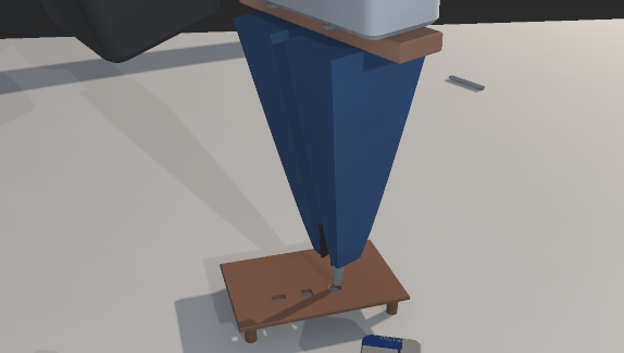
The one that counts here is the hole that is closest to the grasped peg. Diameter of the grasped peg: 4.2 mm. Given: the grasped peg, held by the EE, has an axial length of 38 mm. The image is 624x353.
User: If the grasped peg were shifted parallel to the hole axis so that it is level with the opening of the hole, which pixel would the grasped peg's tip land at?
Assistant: (336, 287)
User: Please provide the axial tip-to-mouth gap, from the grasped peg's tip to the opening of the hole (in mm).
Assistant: 1.9 mm
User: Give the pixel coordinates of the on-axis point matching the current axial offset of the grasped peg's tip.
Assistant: (335, 283)
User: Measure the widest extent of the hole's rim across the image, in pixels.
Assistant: 11 px
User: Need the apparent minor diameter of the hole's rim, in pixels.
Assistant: 7 px
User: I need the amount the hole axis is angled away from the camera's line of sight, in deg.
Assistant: 53 degrees
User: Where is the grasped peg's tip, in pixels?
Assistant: (337, 283)
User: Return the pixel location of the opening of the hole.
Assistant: (334, 287)
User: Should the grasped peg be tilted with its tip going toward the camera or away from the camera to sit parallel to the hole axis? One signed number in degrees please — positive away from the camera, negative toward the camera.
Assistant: -8
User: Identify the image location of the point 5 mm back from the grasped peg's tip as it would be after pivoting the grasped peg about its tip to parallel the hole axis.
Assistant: (337, 274)
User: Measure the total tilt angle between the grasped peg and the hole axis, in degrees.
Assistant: 8 degrees
